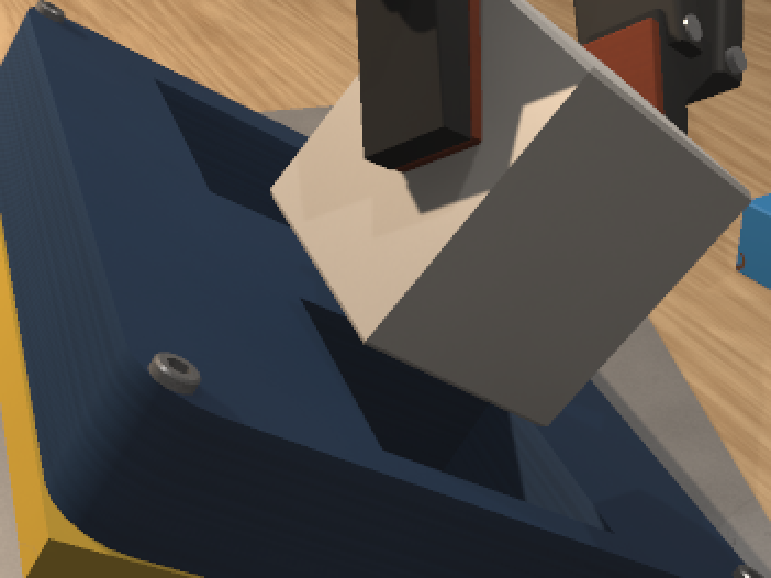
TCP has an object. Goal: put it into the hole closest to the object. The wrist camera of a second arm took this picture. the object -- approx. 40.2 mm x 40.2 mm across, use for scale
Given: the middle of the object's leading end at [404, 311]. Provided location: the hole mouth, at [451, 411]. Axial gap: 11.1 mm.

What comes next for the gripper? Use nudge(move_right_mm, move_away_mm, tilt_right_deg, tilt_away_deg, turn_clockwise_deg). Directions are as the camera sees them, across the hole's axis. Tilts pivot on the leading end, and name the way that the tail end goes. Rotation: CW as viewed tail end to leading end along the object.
nudge(15.0, 5.1, -7, -1, 8)

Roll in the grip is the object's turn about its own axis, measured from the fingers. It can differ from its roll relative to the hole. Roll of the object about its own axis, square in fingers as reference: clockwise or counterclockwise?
clockwise
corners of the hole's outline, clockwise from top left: [299, 297], [503, 382], [614, 534], [382, 450]
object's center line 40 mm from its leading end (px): [573, 108]
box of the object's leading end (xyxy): [272, 198, 537, 425]
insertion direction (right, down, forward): [-0.52, 0.80, 0.30]
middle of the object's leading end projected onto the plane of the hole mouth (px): [367, 368]
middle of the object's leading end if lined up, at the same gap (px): [489, 356]
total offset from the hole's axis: 15.9 mm
